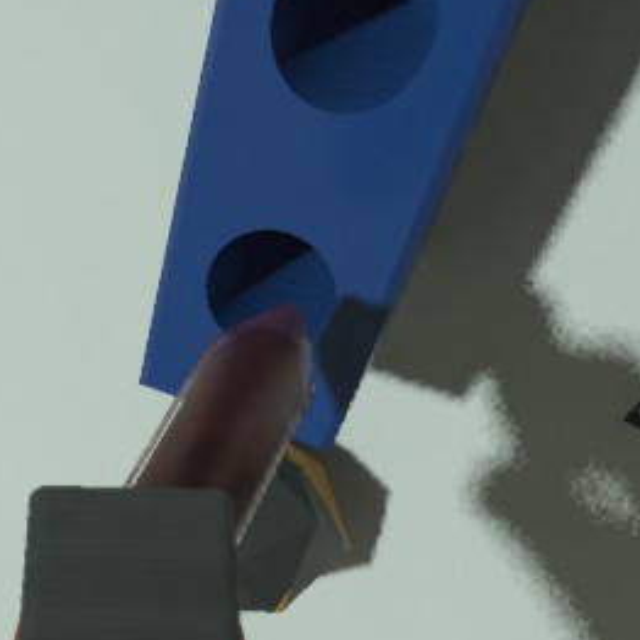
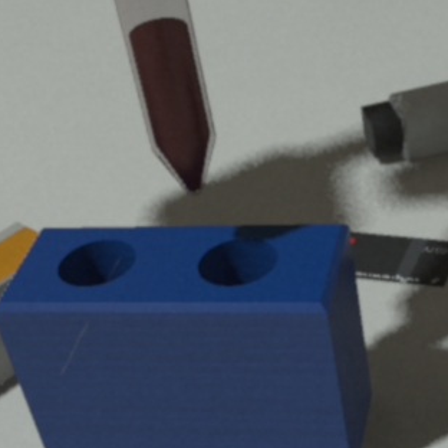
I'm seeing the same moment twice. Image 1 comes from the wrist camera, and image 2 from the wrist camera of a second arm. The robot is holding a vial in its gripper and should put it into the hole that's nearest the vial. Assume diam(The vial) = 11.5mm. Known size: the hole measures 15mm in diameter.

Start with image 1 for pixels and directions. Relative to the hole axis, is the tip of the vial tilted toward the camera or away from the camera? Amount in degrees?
0°

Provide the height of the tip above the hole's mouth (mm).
12.3 mm

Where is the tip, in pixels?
(289, 317)

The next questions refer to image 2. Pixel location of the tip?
(195, 191)

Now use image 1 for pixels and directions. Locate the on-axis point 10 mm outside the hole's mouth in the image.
(239, 346)

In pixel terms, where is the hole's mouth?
(269, 295)

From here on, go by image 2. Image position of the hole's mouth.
(237, 261)

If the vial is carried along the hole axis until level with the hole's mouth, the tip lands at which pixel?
(208, 247)

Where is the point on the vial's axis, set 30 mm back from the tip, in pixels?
(159, 36)

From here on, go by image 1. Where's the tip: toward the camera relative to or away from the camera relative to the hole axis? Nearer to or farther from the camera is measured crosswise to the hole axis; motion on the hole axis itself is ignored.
toward

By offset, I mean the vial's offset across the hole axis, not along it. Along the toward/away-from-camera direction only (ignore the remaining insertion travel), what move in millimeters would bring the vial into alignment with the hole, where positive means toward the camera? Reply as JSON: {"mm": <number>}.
{"mm": -7.4}

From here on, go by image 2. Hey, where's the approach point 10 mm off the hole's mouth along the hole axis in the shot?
(228, 215)

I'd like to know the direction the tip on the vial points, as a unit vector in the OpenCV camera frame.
[0.12, 0.77, 0.63]

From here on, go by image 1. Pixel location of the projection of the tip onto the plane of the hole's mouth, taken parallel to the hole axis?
(325, 251)

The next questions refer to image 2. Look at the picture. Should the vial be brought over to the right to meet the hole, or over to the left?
right

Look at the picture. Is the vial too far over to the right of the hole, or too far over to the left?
left
